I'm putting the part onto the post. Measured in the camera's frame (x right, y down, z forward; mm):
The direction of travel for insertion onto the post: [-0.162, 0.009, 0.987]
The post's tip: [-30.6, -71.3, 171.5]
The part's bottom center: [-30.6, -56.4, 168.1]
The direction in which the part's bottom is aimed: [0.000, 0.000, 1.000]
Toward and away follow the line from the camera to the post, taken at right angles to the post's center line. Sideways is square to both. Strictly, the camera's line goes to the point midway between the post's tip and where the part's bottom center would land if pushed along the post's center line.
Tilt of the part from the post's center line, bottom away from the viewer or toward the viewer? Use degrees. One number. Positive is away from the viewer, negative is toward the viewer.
0
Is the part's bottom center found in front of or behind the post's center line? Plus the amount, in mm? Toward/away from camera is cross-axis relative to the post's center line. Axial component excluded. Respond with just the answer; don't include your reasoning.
14.9 mm in front
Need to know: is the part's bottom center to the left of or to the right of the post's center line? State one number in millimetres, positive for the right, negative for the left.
-1.1
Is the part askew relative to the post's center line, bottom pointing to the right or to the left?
right
